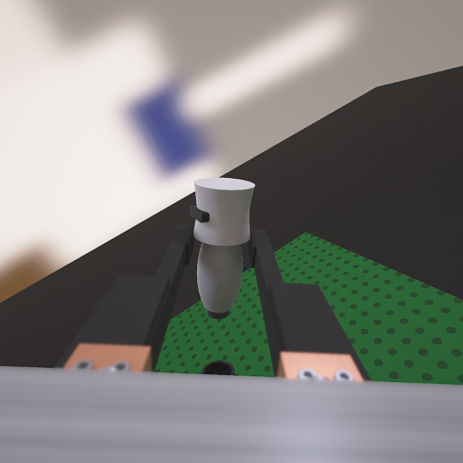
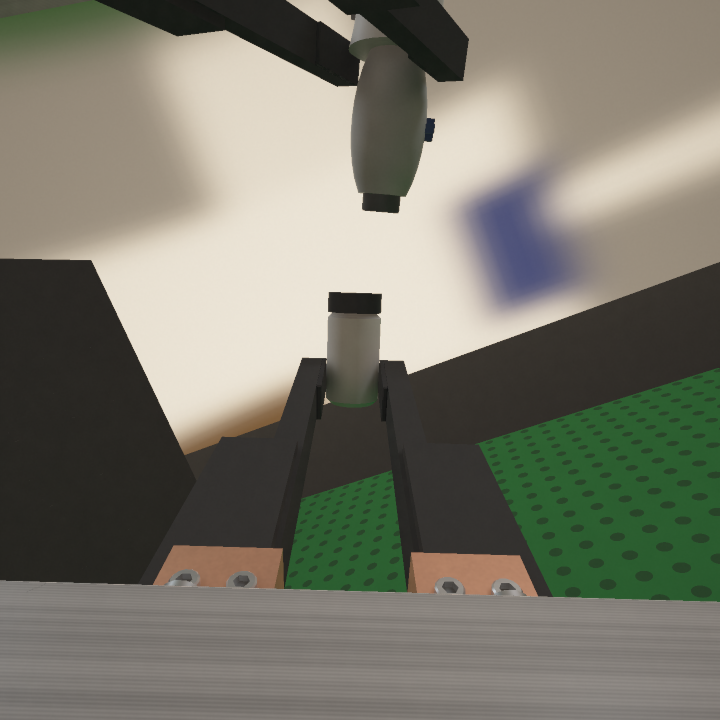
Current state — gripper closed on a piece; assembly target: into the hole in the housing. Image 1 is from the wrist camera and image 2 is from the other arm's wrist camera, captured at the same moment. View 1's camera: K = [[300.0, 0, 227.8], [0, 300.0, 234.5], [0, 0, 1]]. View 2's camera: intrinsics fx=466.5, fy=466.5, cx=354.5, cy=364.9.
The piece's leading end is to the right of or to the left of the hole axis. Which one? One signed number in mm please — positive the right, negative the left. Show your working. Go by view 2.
Leading end at (380, 212), hole at (355, 292)
Gap along the axis ≈ 30.2 mm
Pushed straight in, it lands at (377, 293)
Its miss has a component of 21.9 px to the right
Scale that way ≈ 2.68 px/mm
Offset = 21.9 / 2.68 = 8.2 mm
Answer: +8.2
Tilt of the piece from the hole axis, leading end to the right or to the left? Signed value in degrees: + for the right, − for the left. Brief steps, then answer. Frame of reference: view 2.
Leading end at (380, 212)
50 mm back along its center line: (394, 58)
If it were straight, that would be at (385, 67)
The difference has a component of 7.9 px to the right
At about 2.86 px/mm, that's 7.9 / 2.86 = 2.8 mm
Its rear end leans asin(2.8 / 50) = 3° that way, so its leading end points to the left
Answer: -3
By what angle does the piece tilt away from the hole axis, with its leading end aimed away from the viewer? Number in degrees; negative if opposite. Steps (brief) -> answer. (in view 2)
Leading end at (380, 212)
50 mm back along its center line: (394, 58)
If it were straight, that would be at (385, 67)
The difference has a component of 11.6 px toward the viewer
At about 1.4 px/mm, that's 11.6 / 1.4 = 8.3 mm
Its rear end leans asin(8.3 / 50) = 10° that way, so its leading end points away from the viewer
Answer: +10
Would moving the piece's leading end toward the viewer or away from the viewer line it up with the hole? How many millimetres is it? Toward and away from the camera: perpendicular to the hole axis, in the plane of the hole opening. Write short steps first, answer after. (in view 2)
View 2: leading end at (380, 212), hole at (355, 292)
View 1: leading end at (217, 312), hole at (218, 370)
Let g be the gap along the axis, d the offset away from view 2's camera, and s the offset to the right in view 2
s ≈ 8.2 mm
In view 2 it looks 30.2 mm out along the axis: 1.0 g = 30.2
In view 1 it looks 32.4 mm out along the axis: 0.79 g + 0.57 d + 0.23 s = 32.4
Solving: g = 30.2 mm, d = 11.7 mm
Answer: 11.7 mm toward
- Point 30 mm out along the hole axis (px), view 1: (213, 325)
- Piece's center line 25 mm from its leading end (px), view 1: (219, 276)
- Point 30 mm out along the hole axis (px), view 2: (357, 206)
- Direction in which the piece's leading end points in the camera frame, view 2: [-0.08, 0.95, 0.32]
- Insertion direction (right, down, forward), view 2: [-0.03, 0.99, 0.15]
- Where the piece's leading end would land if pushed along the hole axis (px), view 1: (221, 355)
